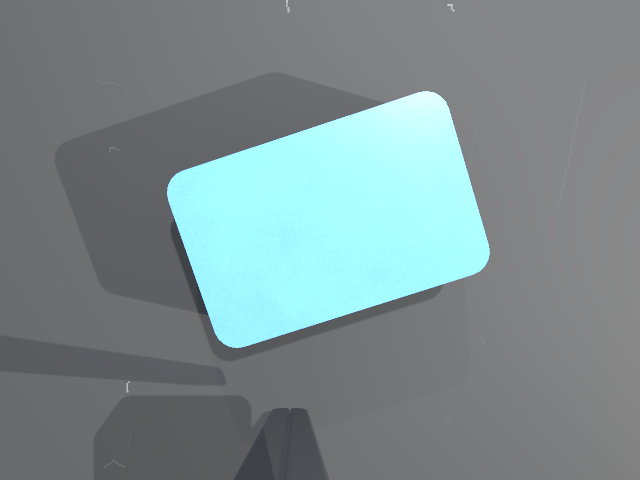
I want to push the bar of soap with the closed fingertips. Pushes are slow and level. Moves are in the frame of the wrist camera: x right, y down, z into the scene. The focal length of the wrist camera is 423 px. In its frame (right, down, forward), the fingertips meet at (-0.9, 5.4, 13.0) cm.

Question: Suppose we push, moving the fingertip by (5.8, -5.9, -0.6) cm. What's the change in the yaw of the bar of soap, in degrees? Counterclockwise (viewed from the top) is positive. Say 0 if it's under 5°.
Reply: 15
